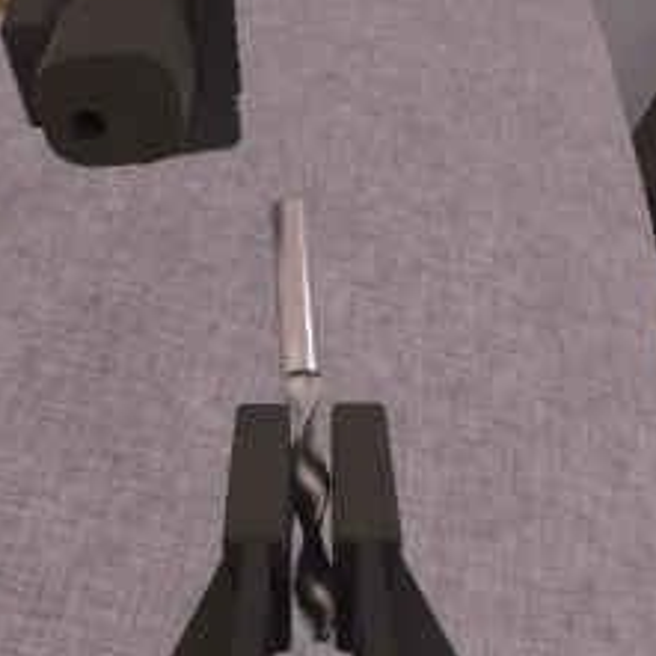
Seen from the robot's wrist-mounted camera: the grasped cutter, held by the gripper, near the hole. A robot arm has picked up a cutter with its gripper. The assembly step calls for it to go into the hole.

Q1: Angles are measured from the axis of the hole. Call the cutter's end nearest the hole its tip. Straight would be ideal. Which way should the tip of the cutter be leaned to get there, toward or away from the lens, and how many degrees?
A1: Away from the lens, 10°
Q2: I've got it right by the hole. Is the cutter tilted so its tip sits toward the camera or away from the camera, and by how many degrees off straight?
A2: Tip toward the camera, 10°
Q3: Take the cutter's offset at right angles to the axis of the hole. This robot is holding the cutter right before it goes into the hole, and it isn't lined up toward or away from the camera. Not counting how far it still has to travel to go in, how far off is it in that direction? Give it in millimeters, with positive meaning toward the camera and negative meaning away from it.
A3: -7.4 mm
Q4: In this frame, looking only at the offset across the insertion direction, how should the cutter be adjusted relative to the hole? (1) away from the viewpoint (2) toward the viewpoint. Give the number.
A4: 2
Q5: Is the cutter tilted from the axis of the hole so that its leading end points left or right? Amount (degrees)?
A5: left, 6 deg
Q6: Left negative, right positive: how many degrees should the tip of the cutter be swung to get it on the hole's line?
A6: 6°
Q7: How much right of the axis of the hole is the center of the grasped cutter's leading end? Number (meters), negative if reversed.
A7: 0.0331
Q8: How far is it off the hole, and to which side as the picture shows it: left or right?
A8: 33.1 mm to the right
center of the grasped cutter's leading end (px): (288, 206)
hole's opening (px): (86, 125)
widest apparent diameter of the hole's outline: 40 px
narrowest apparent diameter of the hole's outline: 30 px
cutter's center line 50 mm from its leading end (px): (311, 515)
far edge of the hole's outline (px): (86, 140)
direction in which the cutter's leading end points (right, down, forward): [-0.07, -0.97, 0.25]
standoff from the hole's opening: 0.0053 m
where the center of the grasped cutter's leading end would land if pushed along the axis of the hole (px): (288, 184)
